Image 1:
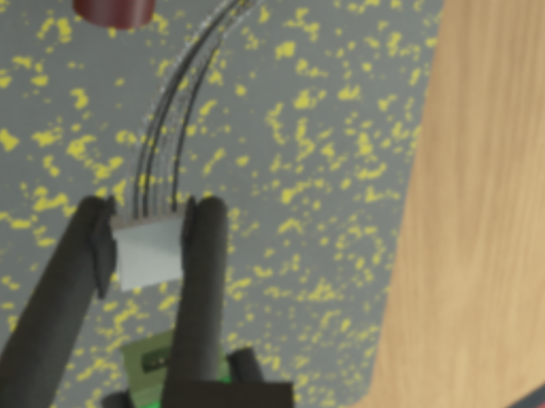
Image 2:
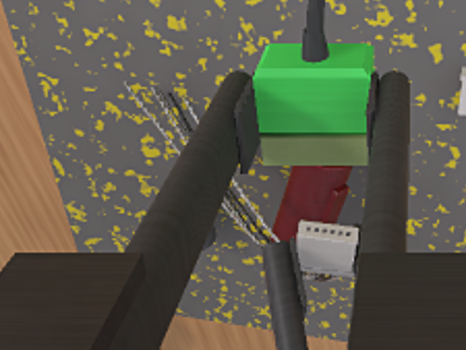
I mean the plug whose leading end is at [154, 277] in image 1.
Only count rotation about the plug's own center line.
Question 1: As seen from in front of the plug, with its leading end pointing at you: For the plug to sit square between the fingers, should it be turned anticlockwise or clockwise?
anticlockwise
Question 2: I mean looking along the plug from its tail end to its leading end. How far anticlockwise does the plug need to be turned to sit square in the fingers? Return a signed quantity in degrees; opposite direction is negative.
-21.5
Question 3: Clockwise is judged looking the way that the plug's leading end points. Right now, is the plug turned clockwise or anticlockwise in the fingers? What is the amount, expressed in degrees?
anticlockwise, 21.5°
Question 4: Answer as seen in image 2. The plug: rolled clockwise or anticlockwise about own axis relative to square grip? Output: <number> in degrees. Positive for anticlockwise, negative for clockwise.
-21.5
